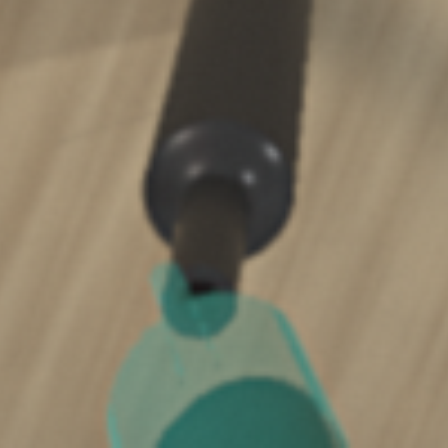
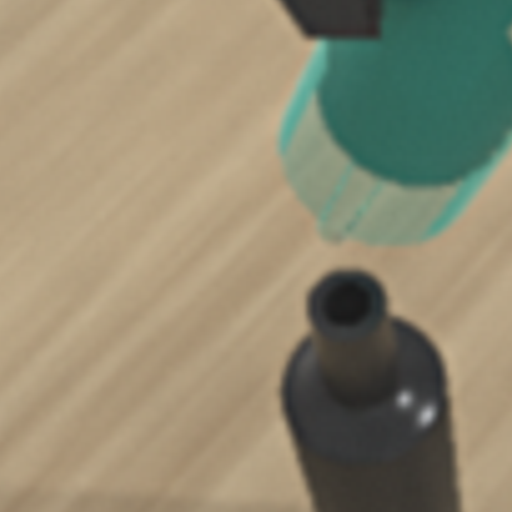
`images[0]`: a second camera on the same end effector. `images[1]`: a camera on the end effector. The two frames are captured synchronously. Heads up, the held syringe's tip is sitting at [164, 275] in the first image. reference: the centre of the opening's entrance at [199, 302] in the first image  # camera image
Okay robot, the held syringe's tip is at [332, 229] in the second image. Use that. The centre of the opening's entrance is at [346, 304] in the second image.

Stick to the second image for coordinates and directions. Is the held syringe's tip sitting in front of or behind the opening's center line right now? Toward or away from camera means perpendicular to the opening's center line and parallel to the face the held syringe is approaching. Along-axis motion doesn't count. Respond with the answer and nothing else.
Behind
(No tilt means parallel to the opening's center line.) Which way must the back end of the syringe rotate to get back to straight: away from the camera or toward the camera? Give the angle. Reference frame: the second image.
Away from the camera, 10°
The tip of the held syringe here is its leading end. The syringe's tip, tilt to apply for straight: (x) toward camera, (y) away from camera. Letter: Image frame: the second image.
x
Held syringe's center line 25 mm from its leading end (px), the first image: [219, 423]
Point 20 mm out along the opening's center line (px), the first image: [176, 428]
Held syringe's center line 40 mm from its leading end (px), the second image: [437, 58]
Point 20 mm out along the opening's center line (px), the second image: [327, 213]
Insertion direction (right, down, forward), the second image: [0.00, 0.53, 0.85]
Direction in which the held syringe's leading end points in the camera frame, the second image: [-0.33, 0.43, 0.84]
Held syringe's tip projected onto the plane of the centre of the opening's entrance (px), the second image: [336, 248]
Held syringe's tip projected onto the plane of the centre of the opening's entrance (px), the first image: [169, 251]
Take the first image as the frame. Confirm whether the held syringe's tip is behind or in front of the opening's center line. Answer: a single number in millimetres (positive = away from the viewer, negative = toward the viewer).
-5.4
